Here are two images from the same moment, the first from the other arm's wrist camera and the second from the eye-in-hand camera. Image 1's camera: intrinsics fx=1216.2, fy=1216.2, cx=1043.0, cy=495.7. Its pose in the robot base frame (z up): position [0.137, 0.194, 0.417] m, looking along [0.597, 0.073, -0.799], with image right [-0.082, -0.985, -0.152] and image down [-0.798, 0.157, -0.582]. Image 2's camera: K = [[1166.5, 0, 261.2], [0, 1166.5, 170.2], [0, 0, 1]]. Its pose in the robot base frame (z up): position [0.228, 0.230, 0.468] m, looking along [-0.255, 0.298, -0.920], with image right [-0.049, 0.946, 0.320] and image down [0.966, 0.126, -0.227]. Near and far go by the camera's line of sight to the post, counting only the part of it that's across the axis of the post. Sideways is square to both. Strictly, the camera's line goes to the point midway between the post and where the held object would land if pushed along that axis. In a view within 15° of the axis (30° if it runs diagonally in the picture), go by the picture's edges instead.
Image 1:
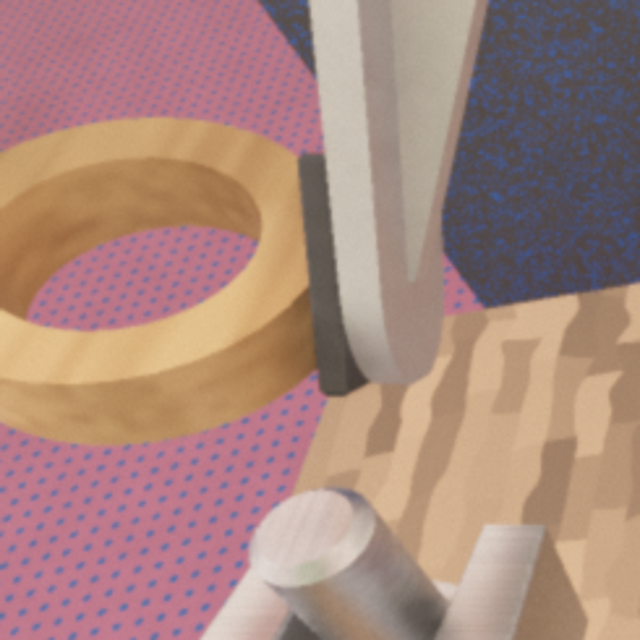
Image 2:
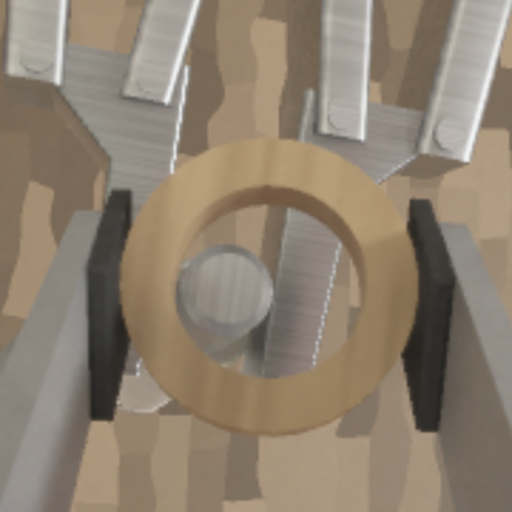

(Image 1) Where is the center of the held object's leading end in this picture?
(163, 307)

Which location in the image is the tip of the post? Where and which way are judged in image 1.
(305, 526)

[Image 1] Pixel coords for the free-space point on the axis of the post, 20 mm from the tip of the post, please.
(176, 382)

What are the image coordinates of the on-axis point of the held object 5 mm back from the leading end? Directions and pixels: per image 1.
(135, 260)

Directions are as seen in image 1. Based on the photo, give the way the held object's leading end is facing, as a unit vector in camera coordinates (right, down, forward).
[-0.16, 0.57, 0.80]

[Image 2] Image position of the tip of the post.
(229, 287)

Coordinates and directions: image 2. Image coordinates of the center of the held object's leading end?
(267, 294)

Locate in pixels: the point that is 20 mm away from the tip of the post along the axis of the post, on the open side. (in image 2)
(260, 256)

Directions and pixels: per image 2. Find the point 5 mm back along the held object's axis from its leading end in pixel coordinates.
(268, 284)

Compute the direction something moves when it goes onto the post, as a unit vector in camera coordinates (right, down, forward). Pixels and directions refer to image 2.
[-0.19, 0.25, 0.95]

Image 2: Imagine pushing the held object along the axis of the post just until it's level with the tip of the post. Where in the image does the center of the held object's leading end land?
(228, 325)

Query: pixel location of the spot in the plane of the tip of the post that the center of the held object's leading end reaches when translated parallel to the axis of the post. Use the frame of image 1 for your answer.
(316, 488)

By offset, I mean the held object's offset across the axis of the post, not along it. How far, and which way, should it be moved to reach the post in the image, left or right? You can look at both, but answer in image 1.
3 mm left

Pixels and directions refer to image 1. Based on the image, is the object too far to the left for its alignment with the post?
No

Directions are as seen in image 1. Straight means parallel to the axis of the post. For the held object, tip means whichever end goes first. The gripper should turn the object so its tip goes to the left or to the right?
So the tip goes to the right.

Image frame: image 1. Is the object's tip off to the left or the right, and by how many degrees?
The left, 6°

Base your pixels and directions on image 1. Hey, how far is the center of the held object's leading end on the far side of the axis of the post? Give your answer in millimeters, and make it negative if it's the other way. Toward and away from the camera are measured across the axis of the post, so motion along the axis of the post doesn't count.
+3

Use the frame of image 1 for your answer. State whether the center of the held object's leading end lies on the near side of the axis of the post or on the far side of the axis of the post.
Far side

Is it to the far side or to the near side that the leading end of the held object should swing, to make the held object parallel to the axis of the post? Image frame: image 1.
Near side

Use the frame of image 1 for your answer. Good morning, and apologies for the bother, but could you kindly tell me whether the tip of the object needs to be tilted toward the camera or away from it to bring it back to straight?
Toward

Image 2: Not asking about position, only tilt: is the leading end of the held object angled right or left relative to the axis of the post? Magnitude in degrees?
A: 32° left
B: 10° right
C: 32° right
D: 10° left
B

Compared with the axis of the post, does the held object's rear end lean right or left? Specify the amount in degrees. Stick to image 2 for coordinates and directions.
Left, 10°

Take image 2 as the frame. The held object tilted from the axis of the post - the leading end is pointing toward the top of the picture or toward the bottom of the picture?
Down

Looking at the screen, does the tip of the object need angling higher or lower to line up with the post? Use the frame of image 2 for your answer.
Higher
